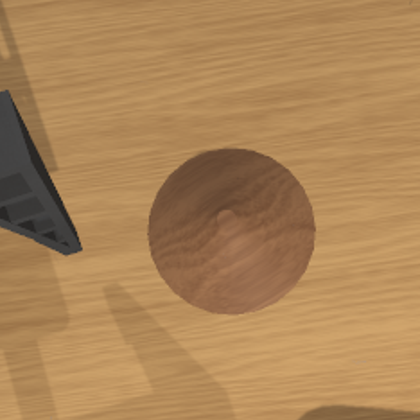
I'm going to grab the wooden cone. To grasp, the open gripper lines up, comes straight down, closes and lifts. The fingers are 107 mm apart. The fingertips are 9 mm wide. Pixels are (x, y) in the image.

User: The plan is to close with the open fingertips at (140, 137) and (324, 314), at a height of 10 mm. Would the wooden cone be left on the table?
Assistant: Yes
